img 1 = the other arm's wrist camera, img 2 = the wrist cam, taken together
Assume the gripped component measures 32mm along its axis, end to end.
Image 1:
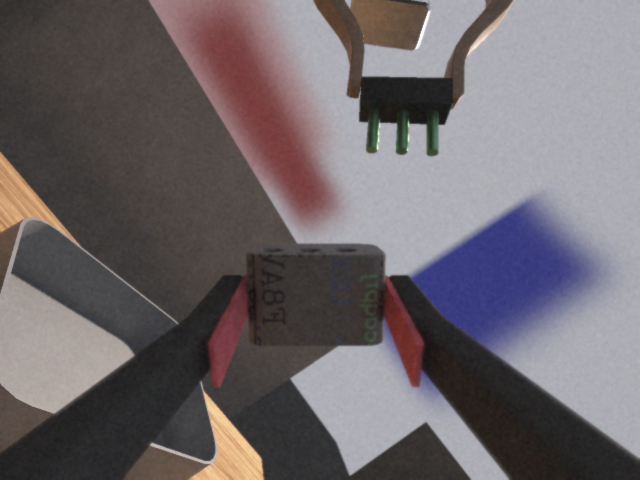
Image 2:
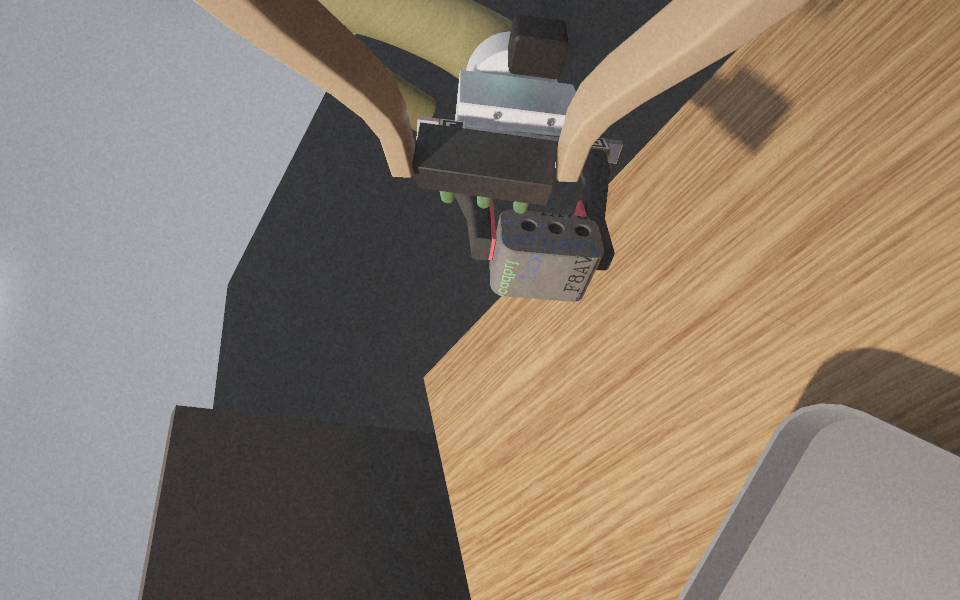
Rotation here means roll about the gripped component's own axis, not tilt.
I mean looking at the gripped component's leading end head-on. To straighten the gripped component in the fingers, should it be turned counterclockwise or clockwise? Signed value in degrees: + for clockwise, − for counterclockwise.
7
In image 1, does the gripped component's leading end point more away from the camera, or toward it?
toward
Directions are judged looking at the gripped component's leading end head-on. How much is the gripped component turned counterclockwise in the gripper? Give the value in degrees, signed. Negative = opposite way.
7
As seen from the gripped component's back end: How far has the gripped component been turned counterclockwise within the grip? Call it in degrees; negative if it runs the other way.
-7
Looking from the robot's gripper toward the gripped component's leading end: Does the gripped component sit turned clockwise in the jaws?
yes
